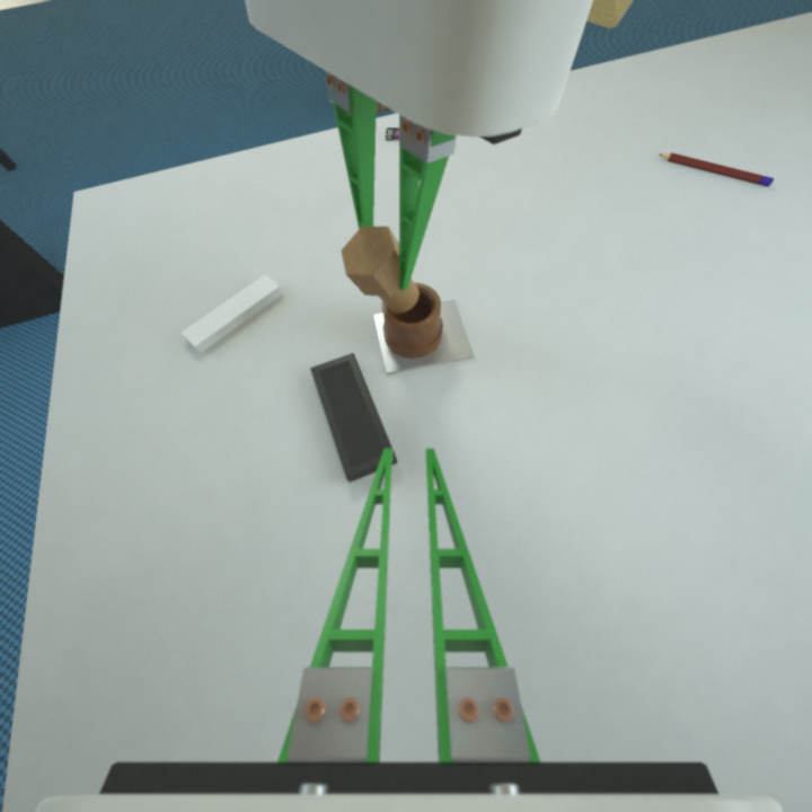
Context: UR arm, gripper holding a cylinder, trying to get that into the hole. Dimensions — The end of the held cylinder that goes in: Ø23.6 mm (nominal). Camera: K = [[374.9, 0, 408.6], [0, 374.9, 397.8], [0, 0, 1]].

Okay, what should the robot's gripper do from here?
Swing the cylinder's back end 19 deg right and 11 deg farther from the camera, pivoting on its tip. Move the cylinder 5.7 mm right and 3.1 mm closer to the camera. Then guide it straight in.
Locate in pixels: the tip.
(402,296)
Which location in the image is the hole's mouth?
(411,304)
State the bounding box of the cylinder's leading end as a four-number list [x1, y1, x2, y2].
[386, 280, 418, 312]
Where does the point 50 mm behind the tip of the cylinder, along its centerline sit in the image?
(367,251)
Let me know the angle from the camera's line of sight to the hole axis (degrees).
42 deg
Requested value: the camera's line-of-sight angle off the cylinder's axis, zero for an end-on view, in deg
38 deg
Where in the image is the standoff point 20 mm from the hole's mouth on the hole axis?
(409,282)
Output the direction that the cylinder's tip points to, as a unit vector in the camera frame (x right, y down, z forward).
[0.36, 0.25, 0.90]
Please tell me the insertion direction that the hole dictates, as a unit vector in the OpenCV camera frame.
[0.05, 0.47, 0.88]
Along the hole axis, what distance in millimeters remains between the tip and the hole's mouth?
4.5 mm
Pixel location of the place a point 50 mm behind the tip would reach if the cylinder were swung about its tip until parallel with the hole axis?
(396,232)
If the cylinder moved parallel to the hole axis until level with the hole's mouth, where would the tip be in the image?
(402,301)
